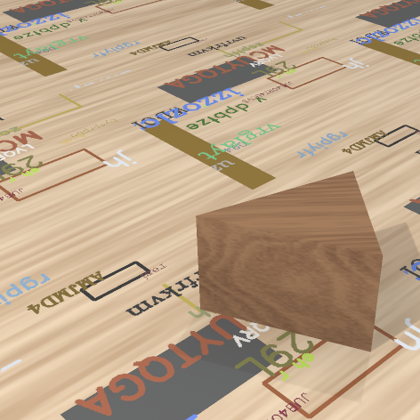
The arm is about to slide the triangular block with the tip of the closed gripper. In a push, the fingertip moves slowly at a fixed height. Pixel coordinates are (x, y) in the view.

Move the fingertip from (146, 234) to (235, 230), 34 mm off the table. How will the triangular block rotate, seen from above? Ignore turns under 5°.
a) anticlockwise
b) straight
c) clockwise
b
